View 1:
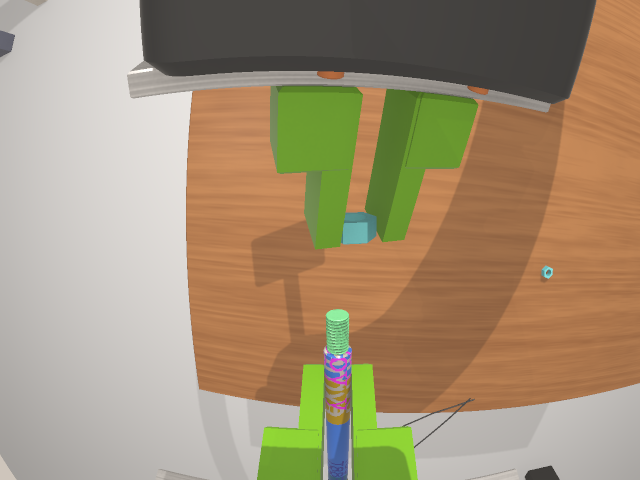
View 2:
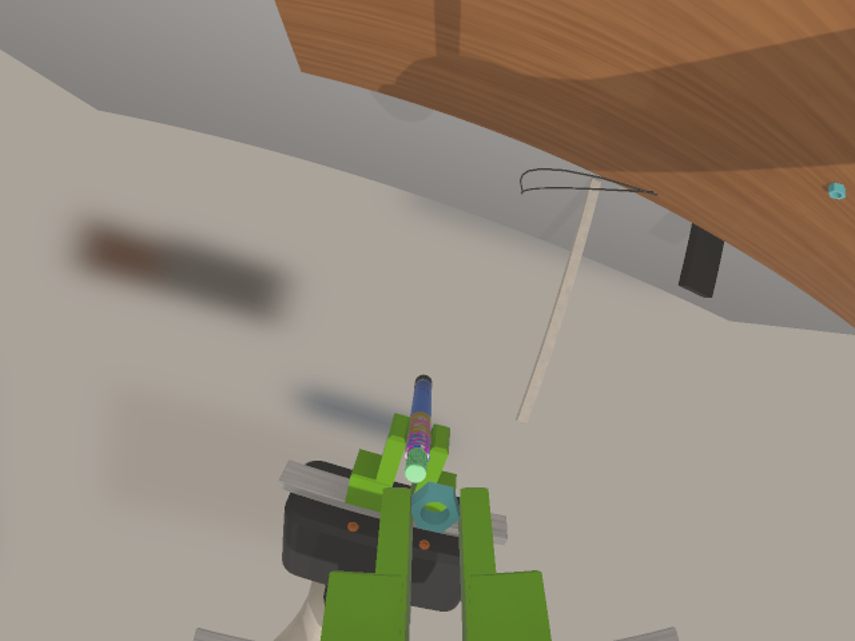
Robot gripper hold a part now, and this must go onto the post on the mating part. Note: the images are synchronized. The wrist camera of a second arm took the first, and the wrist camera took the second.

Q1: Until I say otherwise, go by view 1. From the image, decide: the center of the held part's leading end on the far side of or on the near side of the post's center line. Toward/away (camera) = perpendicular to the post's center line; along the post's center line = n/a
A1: far side

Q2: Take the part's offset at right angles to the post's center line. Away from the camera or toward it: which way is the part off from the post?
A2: away

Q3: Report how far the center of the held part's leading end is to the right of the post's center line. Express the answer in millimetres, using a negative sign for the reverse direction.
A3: 5.4

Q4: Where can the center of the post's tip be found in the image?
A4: (337,314)

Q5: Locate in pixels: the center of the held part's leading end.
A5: (354,237)

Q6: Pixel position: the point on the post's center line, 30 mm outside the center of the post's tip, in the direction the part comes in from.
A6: (336,227)

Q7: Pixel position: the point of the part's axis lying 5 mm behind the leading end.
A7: (353,222)

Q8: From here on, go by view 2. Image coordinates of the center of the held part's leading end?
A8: (435,501)

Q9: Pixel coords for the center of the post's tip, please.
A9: (415,473)

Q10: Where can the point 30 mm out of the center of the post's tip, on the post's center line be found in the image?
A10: (411,521)

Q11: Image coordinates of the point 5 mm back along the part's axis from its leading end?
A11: (435,510)

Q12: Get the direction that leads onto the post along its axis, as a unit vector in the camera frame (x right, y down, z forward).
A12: [0.00, -0.13, 0.99]

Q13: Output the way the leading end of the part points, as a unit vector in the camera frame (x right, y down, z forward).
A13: [0.03, -0.14, 0.99]

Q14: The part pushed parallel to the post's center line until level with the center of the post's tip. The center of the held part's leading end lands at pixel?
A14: (435,463)

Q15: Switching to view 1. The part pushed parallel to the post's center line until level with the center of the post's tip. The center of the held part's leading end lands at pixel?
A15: (353,305)
